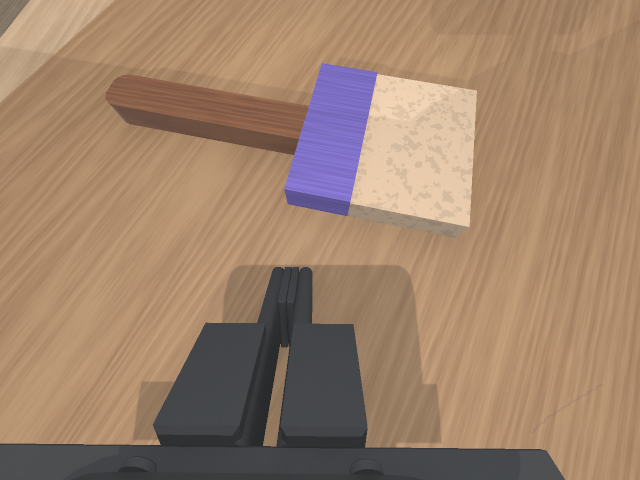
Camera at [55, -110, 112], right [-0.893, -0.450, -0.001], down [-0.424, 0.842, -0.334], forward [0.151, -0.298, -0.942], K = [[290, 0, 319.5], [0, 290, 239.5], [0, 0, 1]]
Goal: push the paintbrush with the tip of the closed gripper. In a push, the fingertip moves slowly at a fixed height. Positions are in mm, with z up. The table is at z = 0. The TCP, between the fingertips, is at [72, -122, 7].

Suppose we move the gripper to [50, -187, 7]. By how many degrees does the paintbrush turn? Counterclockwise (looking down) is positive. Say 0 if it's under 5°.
18

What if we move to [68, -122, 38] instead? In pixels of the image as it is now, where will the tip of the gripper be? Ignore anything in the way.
[295, 274]

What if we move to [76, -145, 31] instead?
[312, 202]

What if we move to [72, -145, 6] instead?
[322, 234]

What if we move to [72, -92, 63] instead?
[163, 399]
